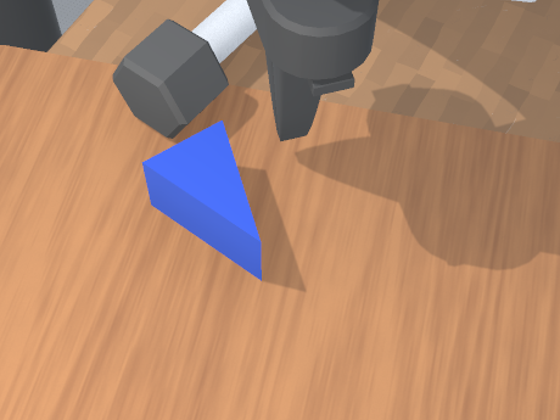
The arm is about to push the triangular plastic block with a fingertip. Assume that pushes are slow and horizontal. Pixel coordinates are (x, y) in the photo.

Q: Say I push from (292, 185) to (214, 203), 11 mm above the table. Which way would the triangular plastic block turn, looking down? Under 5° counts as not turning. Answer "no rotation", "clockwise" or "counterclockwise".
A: no rotation
